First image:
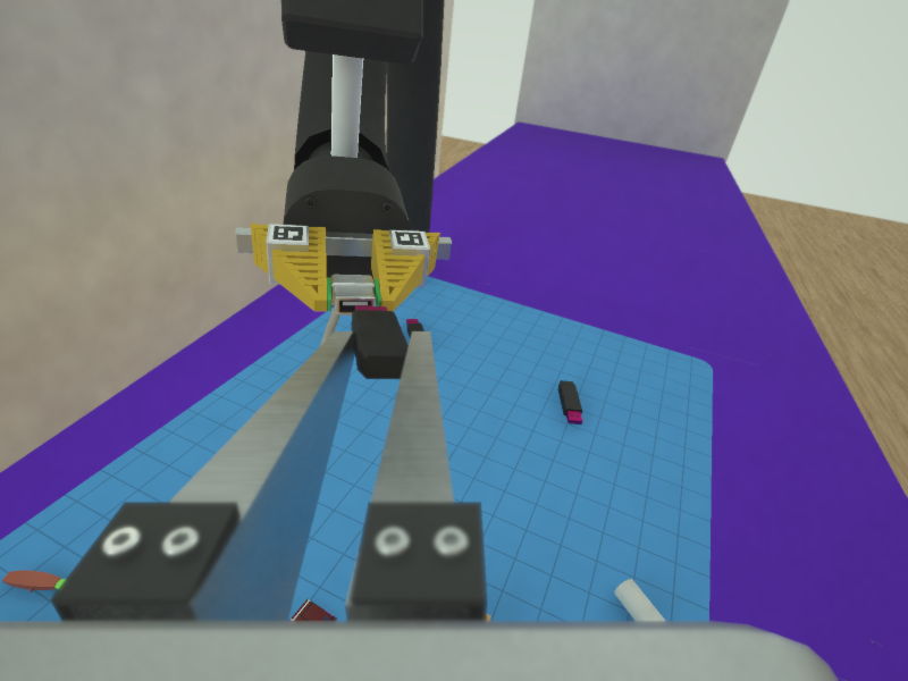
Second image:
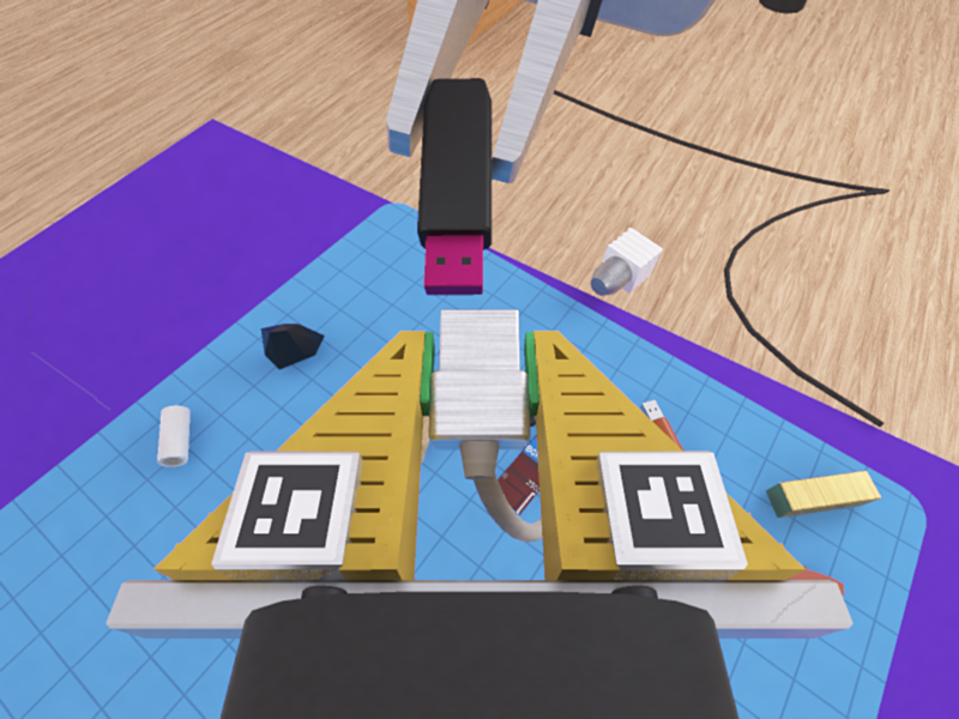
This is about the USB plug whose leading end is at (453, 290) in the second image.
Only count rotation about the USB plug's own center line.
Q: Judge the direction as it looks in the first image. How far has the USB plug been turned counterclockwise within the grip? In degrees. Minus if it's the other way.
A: -7
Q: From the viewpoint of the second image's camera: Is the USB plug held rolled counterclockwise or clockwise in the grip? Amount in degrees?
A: Counterclockwise, 7°
